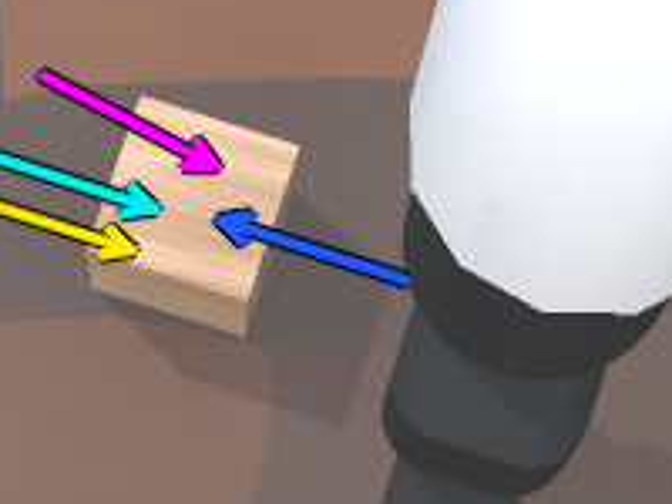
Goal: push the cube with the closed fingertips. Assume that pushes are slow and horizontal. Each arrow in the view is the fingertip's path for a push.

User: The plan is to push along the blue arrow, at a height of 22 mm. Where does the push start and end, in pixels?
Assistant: From (406, 280) to (220, 220)

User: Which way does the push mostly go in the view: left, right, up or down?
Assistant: left

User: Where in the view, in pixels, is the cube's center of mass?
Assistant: (193, 218)

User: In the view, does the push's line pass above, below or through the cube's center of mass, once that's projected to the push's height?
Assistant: Through it

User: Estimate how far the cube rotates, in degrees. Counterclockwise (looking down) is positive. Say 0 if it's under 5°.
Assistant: 0
